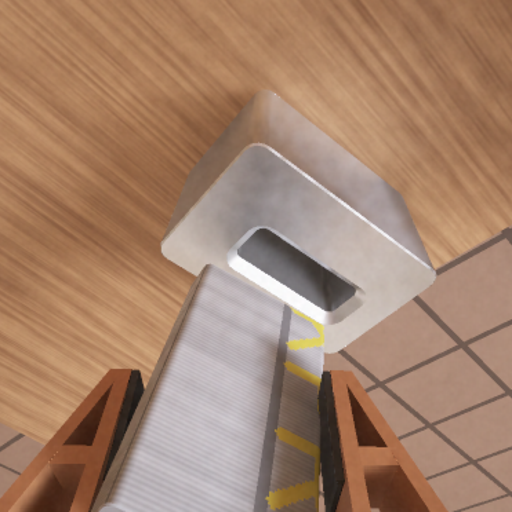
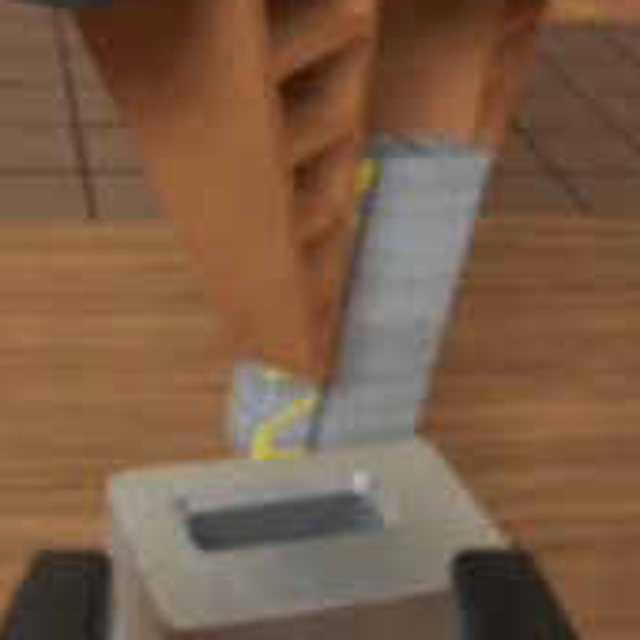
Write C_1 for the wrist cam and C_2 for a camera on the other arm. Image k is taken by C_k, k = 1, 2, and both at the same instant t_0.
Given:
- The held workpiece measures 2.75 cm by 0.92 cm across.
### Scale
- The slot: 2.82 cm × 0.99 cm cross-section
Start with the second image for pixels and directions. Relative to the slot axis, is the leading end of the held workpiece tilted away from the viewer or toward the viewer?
Toward

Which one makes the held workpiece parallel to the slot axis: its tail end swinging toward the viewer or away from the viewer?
Toward

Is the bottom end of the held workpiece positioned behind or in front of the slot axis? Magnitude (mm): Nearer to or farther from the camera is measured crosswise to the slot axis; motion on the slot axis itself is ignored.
7.6 mm behind

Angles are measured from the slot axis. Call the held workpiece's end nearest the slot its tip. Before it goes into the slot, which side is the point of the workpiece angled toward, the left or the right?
It's angled toward the left.

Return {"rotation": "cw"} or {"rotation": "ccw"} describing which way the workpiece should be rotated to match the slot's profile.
{"rotation": "cw"}

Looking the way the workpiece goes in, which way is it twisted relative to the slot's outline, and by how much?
Counterclockwise, 9°

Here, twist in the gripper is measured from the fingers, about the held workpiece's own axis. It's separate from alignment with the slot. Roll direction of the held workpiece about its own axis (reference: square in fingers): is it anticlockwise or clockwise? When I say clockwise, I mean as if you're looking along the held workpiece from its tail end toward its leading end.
Clockwise
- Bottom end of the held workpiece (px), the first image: [257, 308]
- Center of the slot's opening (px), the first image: [298, 278]
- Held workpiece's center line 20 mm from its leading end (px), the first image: [237, 397]
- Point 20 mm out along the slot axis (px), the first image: [300, 357]
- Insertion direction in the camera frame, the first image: [0.04, -0.50, 0.87]
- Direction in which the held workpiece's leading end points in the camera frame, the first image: [0.14, -0.45, 0.88]
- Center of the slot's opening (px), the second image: [286, 510]
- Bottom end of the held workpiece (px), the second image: [320, 434]
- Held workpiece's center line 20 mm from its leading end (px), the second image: [350, 305]
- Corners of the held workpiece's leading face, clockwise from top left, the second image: [220, 427], [383, 409], [417, 441], [250, 461]
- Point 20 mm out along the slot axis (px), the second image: [300, 388]
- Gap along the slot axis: 8.4 mm
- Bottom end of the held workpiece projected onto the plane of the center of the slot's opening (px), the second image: [313, 482]
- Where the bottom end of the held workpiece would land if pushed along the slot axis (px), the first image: [259, 279]
